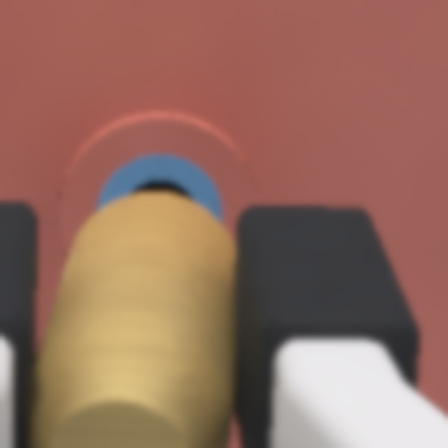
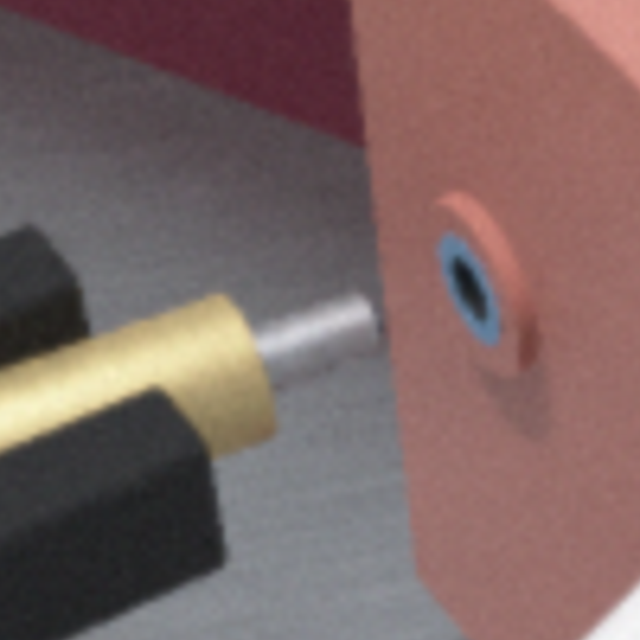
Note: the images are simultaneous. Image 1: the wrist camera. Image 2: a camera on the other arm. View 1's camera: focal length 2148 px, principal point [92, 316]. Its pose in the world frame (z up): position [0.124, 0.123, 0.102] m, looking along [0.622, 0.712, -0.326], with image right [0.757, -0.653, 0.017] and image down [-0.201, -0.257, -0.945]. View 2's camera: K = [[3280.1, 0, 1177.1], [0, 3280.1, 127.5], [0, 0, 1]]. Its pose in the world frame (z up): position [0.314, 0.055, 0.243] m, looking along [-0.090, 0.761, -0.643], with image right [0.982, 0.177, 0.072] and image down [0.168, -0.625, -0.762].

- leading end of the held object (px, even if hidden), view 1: [162, 232]
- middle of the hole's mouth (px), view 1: [159, 215]
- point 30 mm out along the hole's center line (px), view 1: [172, 343]
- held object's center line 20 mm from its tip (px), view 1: [146, 317]
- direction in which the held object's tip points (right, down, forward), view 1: [0.08, -0.32, 0.94]
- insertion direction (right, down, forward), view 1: [0.00, -0.33, 0.95]
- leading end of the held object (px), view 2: [376, 319]
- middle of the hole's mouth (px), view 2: [470, 289]
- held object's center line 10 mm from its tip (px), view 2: [258, 362]
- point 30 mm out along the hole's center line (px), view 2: [127, 439]
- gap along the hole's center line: 8.4 mm
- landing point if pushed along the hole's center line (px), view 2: [468, 279]
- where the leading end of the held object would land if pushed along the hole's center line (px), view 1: [159, 201]
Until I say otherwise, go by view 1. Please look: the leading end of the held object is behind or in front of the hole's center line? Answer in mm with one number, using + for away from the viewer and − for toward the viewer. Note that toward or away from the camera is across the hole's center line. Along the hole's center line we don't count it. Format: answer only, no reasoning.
-1.1
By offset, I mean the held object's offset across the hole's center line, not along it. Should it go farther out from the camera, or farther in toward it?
Farther out from the camera, 1.1 mm.
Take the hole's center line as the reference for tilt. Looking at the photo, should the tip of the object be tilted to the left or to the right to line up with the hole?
To the left.
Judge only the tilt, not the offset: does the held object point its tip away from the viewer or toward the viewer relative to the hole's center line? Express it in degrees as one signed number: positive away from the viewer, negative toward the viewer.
0.9
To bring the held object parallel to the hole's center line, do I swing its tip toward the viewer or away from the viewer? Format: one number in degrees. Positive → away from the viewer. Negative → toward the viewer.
-0.9
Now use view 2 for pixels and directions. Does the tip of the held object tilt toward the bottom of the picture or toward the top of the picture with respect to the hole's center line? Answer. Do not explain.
down
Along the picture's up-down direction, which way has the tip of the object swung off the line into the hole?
Downward
